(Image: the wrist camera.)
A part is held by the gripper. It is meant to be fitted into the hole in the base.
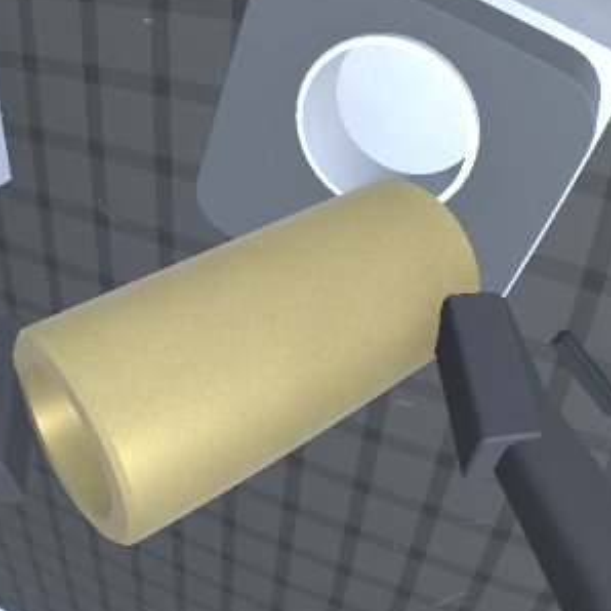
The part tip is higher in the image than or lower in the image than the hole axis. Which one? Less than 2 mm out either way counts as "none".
Lower
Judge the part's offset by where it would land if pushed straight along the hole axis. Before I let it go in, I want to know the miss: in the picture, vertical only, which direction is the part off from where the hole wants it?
Down
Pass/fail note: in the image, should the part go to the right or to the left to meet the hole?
To the left
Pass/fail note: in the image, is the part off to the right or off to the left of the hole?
Off to the right
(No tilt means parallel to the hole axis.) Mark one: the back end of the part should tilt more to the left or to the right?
right
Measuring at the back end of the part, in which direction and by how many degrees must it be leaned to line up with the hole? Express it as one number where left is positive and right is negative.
-23°
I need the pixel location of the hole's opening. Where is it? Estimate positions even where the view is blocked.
(382, 130)
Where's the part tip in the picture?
(406, 266)
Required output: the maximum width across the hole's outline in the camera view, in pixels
175
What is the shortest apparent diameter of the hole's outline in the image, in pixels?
154
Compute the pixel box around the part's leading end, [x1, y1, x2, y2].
[341, 178, 480, 349]
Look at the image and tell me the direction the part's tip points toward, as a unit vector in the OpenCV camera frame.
[0.80, -0.34, 0.50]
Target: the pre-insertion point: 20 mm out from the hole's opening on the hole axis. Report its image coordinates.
(346, 168)
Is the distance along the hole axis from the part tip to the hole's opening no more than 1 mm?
No
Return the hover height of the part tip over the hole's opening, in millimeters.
16.8
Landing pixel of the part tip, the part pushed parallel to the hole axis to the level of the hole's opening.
(430, 226)
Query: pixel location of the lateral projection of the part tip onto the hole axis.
(352, 161)
